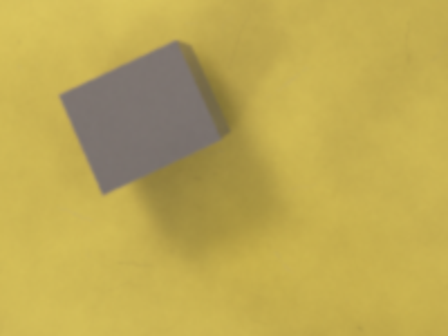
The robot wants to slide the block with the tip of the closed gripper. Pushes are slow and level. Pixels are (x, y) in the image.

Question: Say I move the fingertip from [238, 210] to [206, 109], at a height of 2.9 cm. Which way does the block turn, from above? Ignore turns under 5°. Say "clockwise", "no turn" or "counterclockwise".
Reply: counterclockwise
